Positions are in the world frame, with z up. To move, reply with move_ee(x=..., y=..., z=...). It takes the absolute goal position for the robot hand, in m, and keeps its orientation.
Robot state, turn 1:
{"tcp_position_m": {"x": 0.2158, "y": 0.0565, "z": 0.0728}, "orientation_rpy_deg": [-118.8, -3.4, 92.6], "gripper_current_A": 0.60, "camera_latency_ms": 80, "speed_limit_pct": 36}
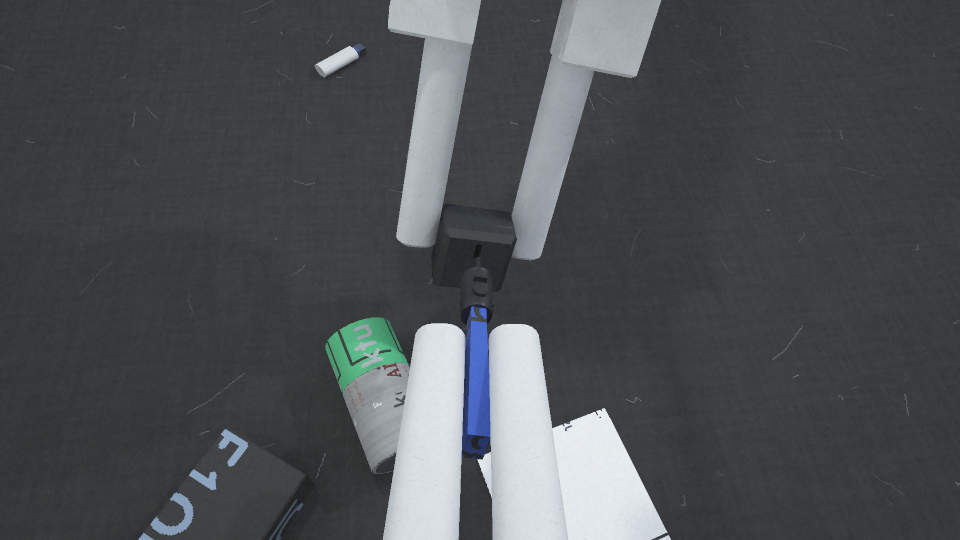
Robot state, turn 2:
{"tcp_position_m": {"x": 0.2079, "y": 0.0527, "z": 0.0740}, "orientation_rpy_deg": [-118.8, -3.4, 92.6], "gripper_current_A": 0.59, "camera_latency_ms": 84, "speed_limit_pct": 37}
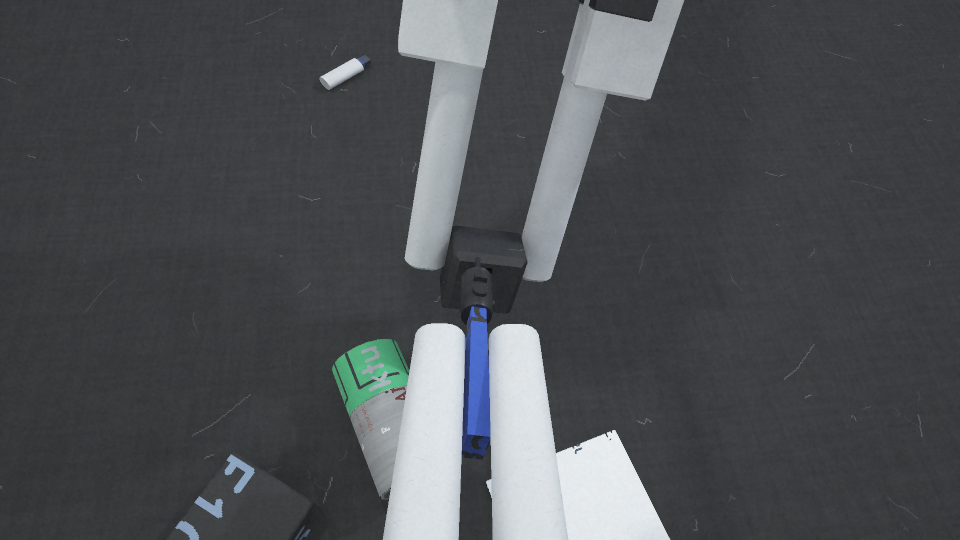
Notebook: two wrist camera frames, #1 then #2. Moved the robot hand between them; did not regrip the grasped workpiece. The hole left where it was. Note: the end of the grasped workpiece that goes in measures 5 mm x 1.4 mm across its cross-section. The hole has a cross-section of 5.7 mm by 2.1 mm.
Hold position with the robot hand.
move_ee(x=0.2079, y=0.0527, z=0.0740)
